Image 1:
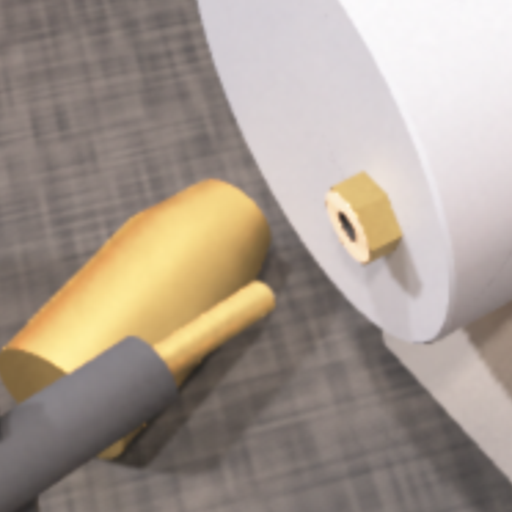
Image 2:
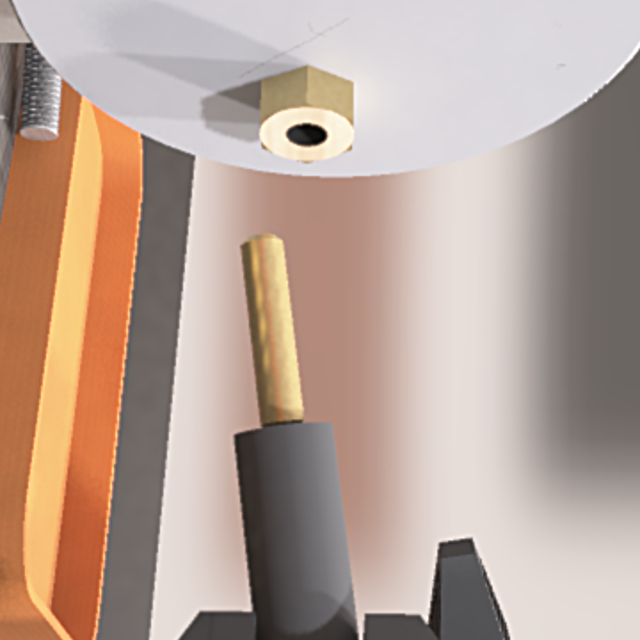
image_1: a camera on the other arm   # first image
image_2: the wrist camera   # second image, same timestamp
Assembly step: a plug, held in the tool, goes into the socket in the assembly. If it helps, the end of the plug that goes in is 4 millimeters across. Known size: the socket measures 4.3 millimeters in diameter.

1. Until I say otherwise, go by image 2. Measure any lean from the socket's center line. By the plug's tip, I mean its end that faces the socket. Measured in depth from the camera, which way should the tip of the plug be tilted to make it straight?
Away from the camera
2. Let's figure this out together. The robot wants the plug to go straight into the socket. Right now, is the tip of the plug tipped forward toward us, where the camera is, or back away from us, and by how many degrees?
Forward toward us, 14 degrees.
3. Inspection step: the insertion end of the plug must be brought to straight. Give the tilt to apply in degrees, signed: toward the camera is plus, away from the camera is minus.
-14°
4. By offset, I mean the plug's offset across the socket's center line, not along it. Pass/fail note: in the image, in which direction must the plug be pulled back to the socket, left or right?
Right
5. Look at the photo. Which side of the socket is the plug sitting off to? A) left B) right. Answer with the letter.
A
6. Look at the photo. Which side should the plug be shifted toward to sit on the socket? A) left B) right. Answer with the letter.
B
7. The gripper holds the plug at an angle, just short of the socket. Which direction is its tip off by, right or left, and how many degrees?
Left, 8 degrees
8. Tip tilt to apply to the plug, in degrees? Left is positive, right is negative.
-8°
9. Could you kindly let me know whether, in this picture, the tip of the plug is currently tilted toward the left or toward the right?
The tip is tilted toward the left.
